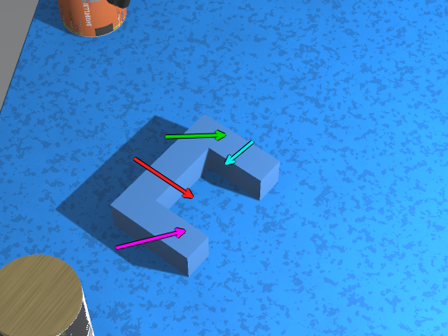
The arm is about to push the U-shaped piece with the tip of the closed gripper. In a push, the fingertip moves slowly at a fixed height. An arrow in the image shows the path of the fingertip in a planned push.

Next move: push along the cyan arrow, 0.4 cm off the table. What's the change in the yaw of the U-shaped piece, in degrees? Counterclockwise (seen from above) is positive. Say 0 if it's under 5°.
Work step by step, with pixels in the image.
The push goes from [252, 142] to [226, 163].
In the image, it goes mostly left.
The center of mass is at [189, 187]. Projected to the push's height, it's at [189, 195].
The push's line passes through the center of mass.
Pushing left, through the center of mass, slides it with almost no turn.
Answer: 0
